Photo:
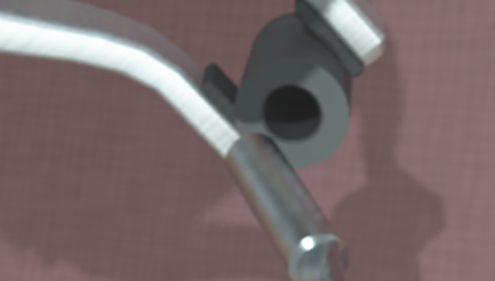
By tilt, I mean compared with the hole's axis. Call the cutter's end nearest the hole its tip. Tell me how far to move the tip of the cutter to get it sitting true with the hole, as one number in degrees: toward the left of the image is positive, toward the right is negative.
-21.4°
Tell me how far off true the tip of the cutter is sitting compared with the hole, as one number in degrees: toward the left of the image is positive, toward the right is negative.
21.4°
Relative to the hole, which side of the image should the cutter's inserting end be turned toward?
Right
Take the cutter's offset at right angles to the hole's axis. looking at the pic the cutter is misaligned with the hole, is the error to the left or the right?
to the left
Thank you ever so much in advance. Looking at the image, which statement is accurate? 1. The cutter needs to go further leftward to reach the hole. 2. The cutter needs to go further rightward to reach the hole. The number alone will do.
2
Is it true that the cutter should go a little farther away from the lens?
No
